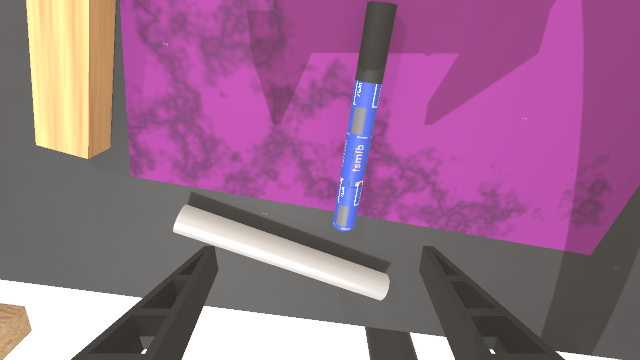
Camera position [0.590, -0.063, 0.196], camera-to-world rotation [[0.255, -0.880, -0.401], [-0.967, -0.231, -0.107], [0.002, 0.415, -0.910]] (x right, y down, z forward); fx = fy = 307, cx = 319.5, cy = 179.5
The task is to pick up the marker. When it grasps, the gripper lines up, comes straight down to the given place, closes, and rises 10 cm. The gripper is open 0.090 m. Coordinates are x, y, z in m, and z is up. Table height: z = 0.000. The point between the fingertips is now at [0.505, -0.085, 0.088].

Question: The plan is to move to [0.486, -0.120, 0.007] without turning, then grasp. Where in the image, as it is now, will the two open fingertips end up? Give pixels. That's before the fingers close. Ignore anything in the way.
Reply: [296, 215] and [422, 216]

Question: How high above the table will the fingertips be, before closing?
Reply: 0.007 m

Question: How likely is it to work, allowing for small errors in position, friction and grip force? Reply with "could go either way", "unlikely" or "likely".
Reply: likely

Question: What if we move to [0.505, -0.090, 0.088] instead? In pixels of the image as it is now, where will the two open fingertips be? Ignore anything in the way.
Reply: [229, 261] and [432, 261]

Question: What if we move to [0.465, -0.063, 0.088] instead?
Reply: [161, 313] and [346, 313]

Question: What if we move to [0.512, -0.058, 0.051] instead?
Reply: [188, 192] and [357, 193]
